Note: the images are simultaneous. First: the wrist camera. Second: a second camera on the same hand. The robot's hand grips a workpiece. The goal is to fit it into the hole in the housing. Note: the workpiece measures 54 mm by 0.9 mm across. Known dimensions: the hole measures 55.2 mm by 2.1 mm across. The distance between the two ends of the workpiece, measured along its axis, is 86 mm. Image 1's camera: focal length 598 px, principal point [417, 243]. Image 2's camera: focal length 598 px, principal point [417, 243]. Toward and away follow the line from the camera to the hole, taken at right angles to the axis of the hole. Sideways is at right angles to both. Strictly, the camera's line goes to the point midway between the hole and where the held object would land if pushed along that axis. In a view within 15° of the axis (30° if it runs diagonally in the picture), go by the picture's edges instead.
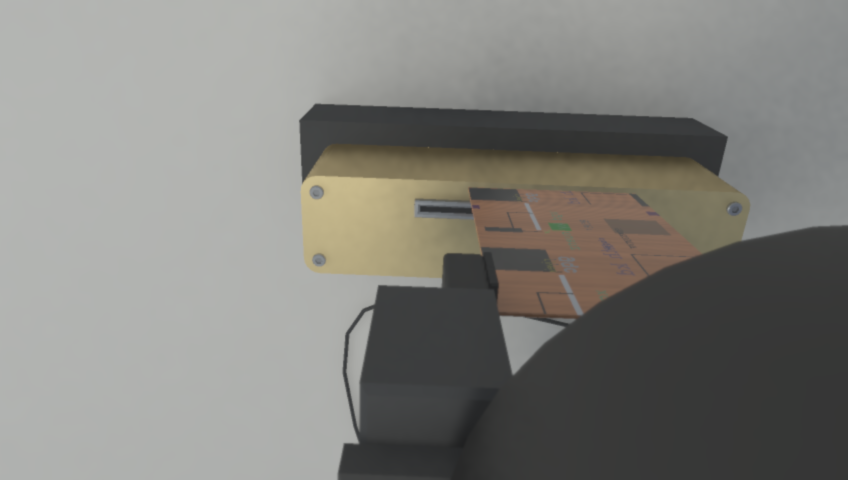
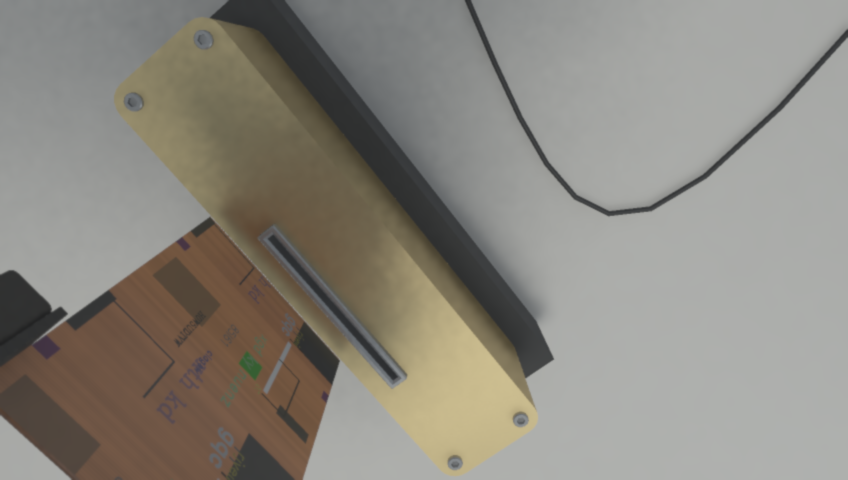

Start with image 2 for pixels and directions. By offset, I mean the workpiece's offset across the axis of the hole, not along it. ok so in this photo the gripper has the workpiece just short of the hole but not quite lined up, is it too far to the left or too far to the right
too far to the left
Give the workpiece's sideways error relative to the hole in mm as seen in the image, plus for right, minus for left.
-17.0 mm
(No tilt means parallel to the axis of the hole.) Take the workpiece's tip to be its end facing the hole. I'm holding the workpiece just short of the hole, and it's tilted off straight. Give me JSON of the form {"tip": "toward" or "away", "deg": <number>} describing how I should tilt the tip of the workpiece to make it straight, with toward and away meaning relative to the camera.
{"tip": "away", "deg": 2}
